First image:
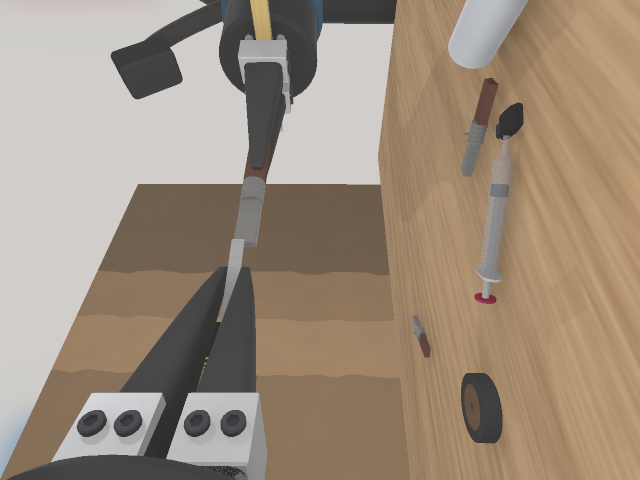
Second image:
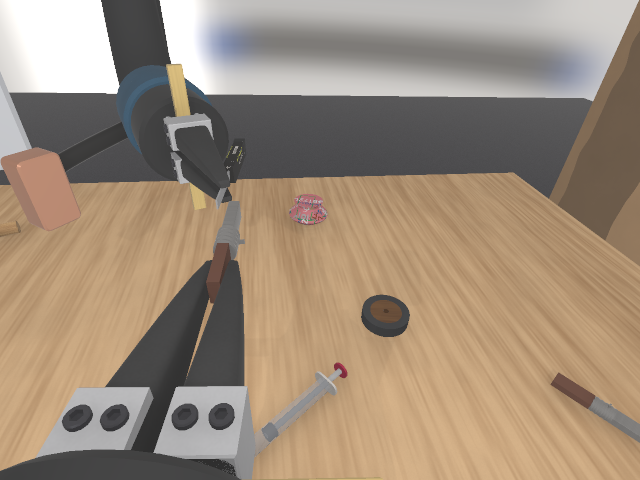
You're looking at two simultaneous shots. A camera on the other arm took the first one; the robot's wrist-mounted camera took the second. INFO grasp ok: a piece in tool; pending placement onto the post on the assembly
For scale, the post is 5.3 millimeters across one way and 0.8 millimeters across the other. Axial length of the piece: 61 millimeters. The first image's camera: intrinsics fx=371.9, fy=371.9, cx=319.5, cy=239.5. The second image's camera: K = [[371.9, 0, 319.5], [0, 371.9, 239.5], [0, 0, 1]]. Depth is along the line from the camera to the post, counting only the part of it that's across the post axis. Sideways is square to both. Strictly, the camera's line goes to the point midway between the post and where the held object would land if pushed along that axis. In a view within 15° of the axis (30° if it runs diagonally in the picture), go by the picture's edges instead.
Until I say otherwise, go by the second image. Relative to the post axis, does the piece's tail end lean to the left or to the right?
right
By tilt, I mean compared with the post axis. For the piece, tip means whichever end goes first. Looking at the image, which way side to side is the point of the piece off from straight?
Left
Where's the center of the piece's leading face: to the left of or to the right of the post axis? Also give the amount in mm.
right, 9 mm
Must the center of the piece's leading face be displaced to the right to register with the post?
no
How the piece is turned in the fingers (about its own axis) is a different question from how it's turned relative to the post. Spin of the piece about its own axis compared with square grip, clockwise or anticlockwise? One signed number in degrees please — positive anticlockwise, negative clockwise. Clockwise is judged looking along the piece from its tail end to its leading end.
0
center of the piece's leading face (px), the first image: x=245, y=244
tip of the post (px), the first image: x=238, y=239
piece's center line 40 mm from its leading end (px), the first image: x=255, y=177
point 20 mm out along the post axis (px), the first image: x=243, y=201
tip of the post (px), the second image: x=216, y=204
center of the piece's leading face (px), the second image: x=235, y=209
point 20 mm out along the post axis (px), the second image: x=208, y=225
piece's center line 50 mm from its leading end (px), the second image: x=219, y=273
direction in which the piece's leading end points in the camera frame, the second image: [-0.06, -0.57, 0.82]
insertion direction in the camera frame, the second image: [-0.04, -0.55, 0.83]
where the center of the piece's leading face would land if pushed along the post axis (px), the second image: x=236, y=206
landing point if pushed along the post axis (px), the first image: x=244, y=250
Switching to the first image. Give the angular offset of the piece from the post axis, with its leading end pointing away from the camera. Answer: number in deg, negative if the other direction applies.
-1
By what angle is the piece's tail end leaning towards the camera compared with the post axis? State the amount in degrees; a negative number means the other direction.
-1
